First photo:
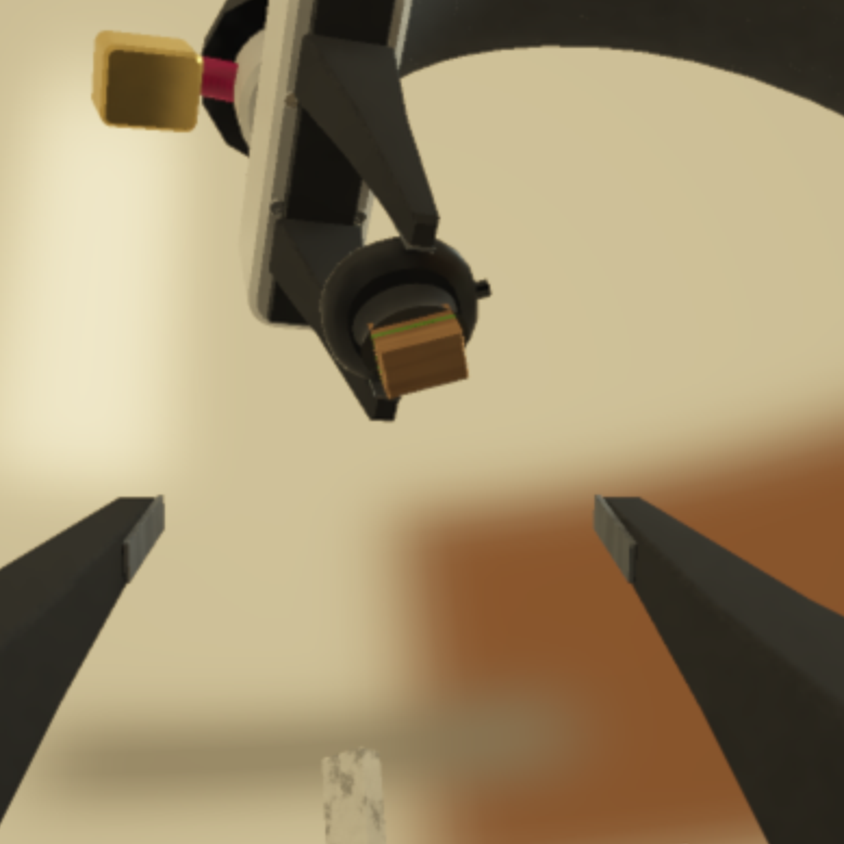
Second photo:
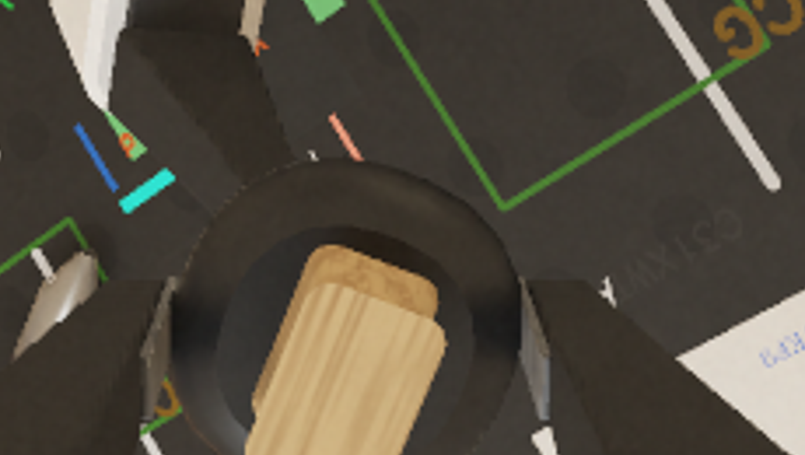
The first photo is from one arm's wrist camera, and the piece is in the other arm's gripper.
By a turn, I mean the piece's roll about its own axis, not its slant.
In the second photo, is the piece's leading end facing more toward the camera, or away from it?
Away

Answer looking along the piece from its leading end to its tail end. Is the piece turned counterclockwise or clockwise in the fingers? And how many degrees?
22 degrees counterclockwise

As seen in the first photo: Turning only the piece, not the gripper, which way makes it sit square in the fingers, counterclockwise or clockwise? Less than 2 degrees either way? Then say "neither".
Clockwise

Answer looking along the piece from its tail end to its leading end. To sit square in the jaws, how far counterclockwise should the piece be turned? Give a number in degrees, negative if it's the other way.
22

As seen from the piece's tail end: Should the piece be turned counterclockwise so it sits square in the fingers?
Yes
